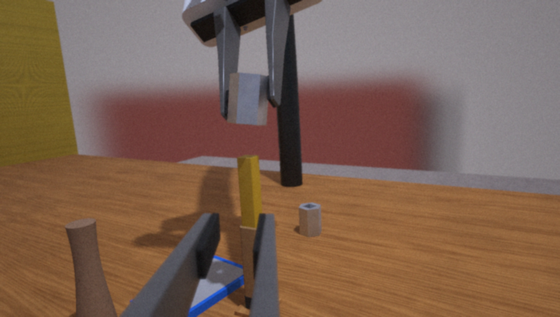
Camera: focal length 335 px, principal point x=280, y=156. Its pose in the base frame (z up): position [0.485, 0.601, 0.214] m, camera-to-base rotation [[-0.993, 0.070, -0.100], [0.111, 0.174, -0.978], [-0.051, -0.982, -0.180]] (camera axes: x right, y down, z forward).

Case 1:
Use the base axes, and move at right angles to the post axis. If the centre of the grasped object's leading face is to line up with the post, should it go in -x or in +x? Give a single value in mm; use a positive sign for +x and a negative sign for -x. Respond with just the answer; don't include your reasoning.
0.9

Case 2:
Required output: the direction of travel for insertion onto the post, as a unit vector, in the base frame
[0.00, 0.00, -1.00]

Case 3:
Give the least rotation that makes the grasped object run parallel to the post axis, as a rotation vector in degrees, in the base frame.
[-2, 8, 0]

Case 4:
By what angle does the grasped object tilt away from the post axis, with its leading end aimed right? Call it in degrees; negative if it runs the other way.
-8

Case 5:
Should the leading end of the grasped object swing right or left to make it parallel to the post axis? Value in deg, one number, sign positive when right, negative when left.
8

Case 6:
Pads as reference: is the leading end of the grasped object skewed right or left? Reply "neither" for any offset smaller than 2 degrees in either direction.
Left

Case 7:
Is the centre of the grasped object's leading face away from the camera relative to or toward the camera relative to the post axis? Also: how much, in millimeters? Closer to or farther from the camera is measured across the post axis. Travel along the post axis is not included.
Can't tell exactly from this view: somewhere between 9.0 mm toward and 9.0 mm away. I'd look again from closer, or from another side.

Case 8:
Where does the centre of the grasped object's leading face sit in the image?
x=246, y=123

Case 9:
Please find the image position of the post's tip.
x=247, y=156

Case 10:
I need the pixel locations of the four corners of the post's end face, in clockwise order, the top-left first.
x=236, y=157, x=245, y=154, x=259, y=155, x=250, y=158

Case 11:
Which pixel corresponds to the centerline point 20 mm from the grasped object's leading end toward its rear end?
x=248, y=96

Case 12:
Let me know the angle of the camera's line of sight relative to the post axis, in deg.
80

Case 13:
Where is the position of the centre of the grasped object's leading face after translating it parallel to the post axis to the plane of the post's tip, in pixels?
x=249, y=157

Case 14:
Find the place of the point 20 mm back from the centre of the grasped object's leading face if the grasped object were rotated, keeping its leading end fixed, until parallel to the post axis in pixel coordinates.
x=244, y=96
